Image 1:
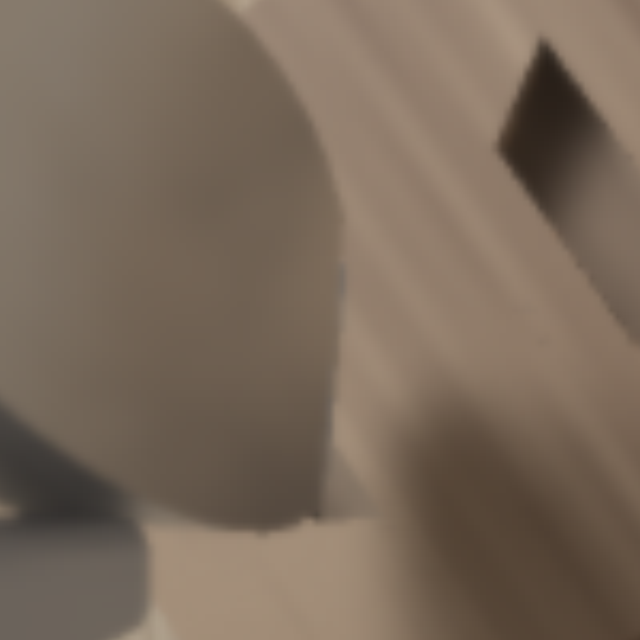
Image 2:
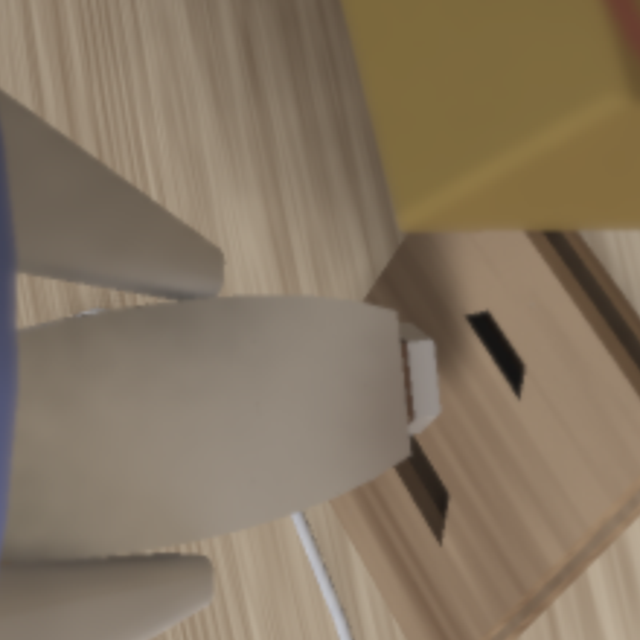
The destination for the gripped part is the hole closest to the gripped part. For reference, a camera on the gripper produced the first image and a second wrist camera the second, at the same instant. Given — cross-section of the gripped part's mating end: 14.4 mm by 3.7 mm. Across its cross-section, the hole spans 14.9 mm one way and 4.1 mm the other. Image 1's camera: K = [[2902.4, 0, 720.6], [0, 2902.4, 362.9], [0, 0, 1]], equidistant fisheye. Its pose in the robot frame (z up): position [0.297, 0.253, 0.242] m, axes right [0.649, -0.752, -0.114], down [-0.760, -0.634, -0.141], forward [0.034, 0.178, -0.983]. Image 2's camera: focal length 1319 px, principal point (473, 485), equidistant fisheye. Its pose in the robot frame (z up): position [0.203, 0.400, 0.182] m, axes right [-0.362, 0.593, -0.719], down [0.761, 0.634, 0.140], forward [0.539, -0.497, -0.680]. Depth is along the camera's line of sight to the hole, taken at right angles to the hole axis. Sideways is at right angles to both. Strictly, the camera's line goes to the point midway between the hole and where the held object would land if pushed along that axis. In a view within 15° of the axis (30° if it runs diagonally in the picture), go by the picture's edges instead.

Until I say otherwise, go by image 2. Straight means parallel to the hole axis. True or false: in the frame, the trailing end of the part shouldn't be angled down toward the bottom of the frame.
True
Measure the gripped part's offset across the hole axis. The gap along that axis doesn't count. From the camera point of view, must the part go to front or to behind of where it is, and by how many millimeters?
To front, 3.3 mm
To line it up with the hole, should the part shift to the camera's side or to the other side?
the camera's side
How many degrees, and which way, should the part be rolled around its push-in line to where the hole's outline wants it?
39° counterclockwise.
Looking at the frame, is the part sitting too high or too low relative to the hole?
Too low
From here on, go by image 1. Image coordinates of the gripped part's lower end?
(308, 380)
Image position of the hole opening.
(297, 443)
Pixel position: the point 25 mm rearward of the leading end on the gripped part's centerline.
(185, 300)
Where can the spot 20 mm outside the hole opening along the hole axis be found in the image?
(210, 404)
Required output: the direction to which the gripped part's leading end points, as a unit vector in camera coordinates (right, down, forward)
[0.13, 0.18, 0.98]
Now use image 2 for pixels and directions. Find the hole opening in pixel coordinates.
(499, 347)
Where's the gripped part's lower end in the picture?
(427, 376)
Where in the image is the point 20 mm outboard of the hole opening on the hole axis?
(382, 359)
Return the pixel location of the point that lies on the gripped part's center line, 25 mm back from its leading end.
(270, 402)
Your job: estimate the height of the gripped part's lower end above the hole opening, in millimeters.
10.1 mm
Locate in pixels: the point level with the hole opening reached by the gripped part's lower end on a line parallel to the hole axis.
(483, 370)
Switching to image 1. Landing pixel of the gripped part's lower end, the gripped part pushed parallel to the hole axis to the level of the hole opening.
(347, 401)
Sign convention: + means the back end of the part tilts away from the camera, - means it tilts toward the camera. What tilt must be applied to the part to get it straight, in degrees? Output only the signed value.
-2
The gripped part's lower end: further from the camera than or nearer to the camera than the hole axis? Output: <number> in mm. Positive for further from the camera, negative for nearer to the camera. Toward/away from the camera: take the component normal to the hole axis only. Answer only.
-1.8
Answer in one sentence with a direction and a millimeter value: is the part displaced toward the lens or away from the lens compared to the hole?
It is displaced 1.8 mm toward the lens.
